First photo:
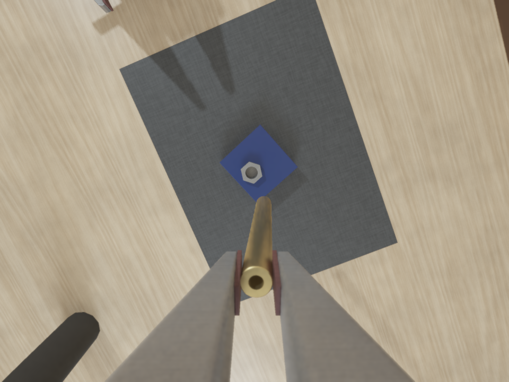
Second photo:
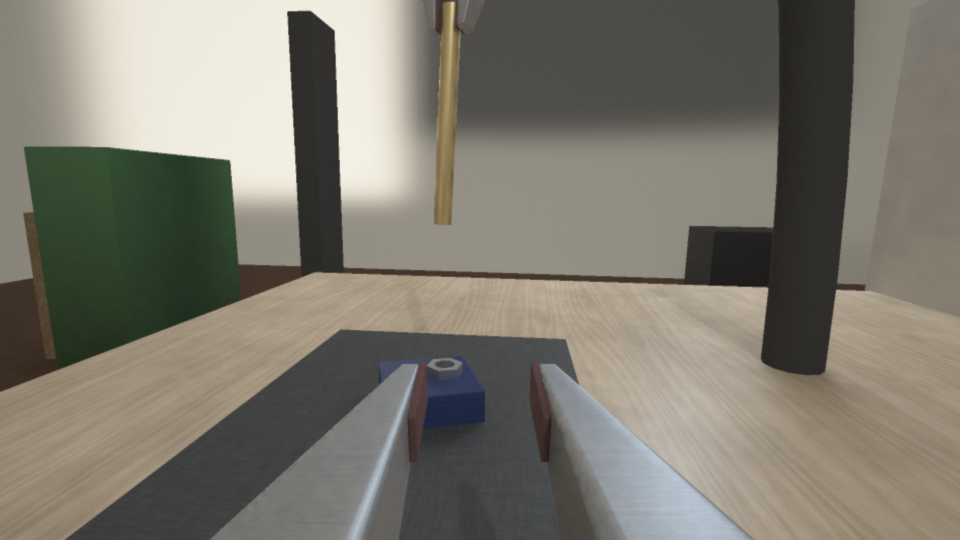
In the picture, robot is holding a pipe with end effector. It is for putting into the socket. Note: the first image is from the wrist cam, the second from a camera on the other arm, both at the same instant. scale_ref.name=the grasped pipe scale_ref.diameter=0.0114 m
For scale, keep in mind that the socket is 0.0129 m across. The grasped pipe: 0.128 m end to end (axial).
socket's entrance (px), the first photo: (251, 172)
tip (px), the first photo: (263, 203)
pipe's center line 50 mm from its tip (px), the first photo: (262, 221)
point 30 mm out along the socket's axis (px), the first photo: (251, 176)
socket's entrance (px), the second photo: (444, 364)
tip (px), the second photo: (442, 224)
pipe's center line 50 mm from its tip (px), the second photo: (446, 143)
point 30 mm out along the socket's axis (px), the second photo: (444, 318)
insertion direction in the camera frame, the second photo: [-0.01, 0.98, 0.17]
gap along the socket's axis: 0.0878 m
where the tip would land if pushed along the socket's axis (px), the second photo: (442, 354)
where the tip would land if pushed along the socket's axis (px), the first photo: (261, 185)

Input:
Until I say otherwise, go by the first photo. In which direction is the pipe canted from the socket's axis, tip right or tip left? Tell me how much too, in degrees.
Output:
right, 3°

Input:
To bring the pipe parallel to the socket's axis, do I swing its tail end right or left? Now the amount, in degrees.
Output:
right, 3°

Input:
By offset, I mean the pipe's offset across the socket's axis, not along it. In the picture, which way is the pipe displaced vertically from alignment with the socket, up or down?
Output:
Down

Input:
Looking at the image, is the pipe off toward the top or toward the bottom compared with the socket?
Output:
It's off toward the bottom of the image.

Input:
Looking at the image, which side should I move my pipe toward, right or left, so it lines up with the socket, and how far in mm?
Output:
Left, 10.1 mm

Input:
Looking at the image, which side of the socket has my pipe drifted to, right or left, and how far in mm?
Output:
Right, 10.1 mm

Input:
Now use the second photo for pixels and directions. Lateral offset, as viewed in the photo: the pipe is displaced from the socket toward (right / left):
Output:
Left

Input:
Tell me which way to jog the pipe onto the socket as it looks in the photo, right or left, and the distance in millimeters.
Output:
Right, 1.4 millimeters
